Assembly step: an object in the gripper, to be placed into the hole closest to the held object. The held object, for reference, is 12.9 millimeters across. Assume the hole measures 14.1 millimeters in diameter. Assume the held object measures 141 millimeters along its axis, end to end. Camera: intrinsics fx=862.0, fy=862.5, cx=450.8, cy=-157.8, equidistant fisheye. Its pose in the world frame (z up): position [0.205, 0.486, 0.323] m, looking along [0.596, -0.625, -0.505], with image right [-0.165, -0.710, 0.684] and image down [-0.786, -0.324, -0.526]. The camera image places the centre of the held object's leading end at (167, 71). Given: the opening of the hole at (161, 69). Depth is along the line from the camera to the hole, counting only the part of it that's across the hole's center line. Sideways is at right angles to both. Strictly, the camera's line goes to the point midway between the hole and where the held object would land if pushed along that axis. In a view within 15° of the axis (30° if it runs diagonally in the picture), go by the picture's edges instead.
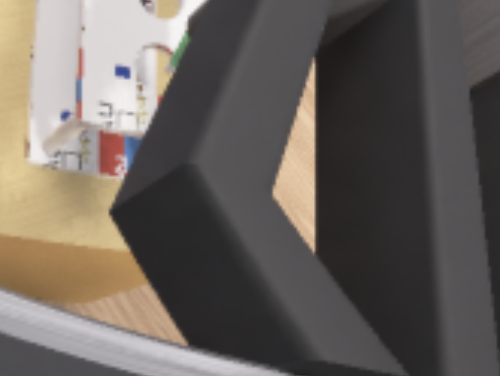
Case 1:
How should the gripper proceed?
Swing the object's tail end 2° down in the image, pivoting on its leading end. Shift the object 1 mm up in the image and 1 mm farther from the camera. Then push it straight in.

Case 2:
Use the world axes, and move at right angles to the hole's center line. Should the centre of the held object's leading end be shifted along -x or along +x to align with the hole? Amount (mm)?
1 mm +x

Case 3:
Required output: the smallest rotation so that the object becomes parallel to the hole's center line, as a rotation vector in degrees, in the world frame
[2, -1, 0]

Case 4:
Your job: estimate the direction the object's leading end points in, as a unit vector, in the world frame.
[-0.02, -0.04, -1.00]

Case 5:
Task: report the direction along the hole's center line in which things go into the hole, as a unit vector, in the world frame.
[0.00, 0.00, -1.00]

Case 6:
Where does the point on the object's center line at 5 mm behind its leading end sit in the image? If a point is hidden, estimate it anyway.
(175, 63)

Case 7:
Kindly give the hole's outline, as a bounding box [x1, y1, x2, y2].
[137, 44, 185, 95]

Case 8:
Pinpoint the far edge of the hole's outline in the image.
(178, 56)

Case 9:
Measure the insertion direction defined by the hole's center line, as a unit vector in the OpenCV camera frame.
[-0.68, 0.53, 0.50]

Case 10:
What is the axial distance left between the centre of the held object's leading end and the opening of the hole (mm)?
3

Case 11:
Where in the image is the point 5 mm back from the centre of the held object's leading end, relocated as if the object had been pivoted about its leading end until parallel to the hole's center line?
(176, 64)

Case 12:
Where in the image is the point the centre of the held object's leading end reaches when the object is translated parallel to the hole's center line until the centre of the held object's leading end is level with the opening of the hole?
(161, 75)
